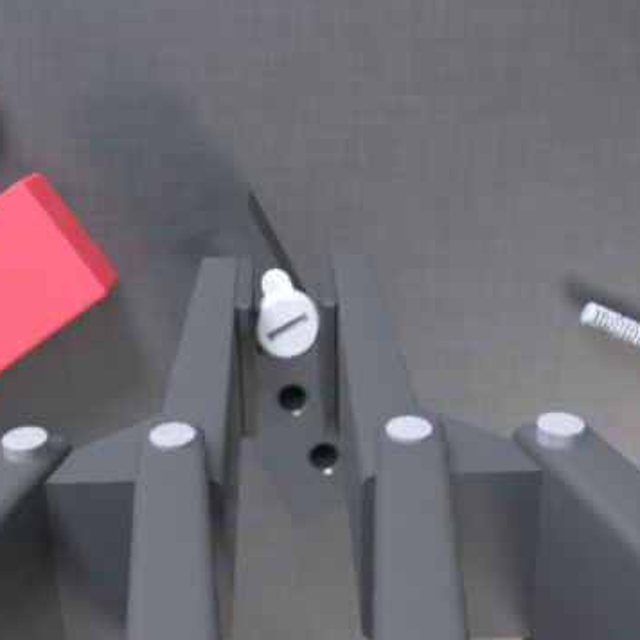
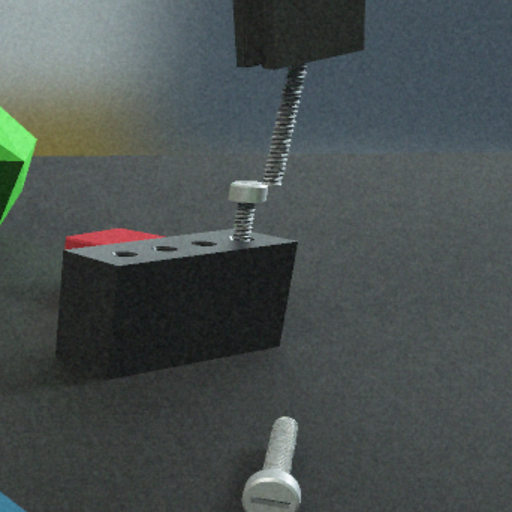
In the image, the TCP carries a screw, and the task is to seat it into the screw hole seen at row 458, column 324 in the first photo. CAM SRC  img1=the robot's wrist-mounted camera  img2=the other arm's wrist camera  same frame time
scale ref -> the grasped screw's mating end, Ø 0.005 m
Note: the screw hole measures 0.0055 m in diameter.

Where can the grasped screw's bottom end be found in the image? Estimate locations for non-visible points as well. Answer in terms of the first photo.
(275, 283)

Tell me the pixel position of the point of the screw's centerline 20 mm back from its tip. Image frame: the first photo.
(281, 303)

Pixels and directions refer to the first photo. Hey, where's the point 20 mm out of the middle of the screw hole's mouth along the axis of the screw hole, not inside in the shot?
(328, 496)

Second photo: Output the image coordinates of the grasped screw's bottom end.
(271, 185)

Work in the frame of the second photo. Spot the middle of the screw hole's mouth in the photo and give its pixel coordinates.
(123, 254)

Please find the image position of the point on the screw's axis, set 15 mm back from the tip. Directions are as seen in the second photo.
(284, 124)

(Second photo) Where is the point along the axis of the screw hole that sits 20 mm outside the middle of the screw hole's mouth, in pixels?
(131, 174)

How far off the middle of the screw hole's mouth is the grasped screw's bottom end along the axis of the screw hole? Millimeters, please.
16 mm

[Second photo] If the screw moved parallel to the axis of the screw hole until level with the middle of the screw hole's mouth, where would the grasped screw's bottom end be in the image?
(261, 245)

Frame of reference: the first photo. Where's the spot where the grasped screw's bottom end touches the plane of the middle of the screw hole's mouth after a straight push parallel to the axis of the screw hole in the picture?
(275, 266)

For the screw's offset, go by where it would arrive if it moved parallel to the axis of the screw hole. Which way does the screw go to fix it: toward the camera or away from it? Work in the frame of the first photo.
Away from the camera, 39 mm.

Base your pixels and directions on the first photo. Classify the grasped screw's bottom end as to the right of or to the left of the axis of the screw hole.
Left

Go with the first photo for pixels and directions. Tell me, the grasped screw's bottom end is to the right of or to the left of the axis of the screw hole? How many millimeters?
7 mm left

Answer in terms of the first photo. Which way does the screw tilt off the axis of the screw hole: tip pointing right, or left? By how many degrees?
3° left

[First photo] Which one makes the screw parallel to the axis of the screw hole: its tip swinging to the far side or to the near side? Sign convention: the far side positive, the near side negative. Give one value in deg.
-2

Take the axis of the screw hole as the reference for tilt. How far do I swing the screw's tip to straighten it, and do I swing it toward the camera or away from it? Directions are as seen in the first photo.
2°, toward the camera

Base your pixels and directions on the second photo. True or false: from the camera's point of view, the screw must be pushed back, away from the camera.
False

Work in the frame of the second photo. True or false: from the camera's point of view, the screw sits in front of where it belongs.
False

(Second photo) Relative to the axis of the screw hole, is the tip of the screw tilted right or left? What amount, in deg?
3° left

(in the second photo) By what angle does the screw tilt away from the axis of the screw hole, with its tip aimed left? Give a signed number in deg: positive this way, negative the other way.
3
